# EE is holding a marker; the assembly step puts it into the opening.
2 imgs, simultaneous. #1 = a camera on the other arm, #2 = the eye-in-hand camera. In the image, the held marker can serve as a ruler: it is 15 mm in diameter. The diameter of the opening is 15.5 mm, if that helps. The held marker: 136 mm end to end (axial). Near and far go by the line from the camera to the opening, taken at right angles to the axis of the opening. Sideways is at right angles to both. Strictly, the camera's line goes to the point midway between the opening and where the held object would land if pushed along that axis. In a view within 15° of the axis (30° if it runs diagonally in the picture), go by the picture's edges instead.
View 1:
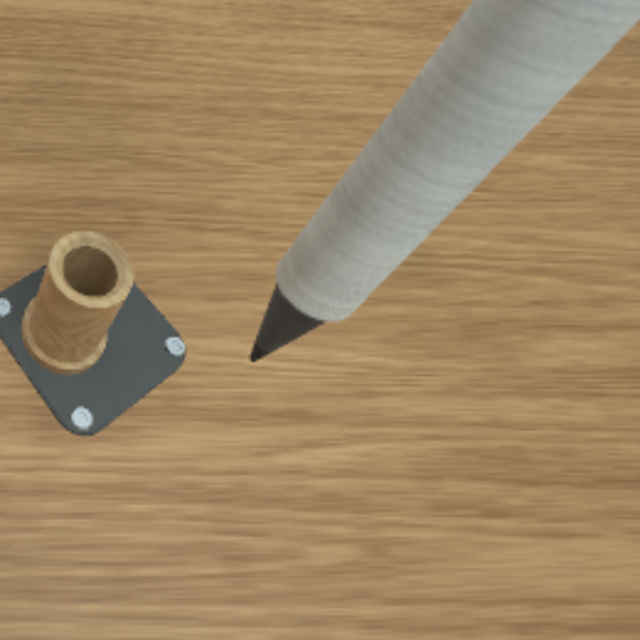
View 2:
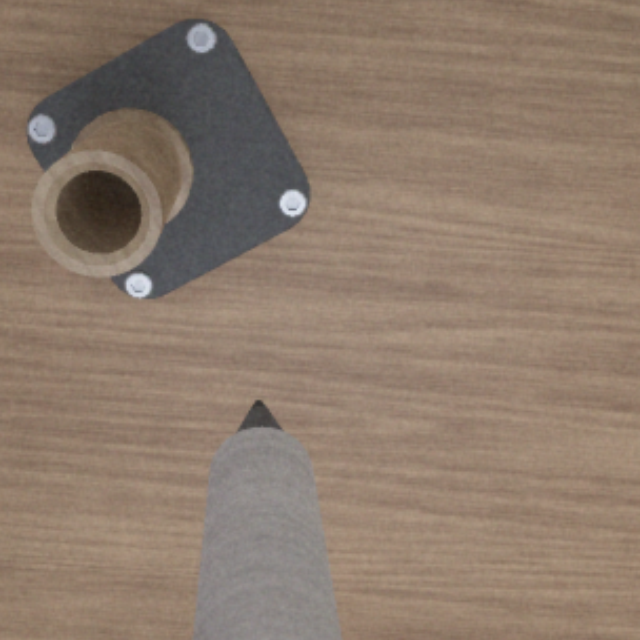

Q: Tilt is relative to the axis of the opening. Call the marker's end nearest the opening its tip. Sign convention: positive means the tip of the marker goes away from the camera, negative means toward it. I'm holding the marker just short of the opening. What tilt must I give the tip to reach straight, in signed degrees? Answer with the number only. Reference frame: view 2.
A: -5
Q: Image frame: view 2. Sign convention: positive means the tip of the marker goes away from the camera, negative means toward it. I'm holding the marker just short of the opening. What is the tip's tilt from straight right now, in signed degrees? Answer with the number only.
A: 5
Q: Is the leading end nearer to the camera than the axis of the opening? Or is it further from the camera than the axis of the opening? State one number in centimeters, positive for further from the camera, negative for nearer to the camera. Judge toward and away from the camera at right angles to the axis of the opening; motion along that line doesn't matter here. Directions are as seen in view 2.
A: 2.1
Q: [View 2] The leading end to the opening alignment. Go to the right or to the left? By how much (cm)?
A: left, 3.7 cm
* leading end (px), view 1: [252, 358]
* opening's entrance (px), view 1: [91, 267]
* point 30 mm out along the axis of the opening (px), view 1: [118, 206]
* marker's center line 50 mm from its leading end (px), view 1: [365, 225]
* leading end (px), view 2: [258, 403]
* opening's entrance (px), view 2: [96, 215]
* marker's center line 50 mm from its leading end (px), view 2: [263, 543]
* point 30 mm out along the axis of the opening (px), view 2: [59, 262]
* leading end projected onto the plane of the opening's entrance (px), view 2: [259, 376]
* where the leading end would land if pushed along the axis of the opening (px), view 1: [232, 376]
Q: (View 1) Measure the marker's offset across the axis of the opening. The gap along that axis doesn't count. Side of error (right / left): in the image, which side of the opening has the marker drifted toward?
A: Right
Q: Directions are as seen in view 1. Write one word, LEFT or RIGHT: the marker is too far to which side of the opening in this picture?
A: RIGHT
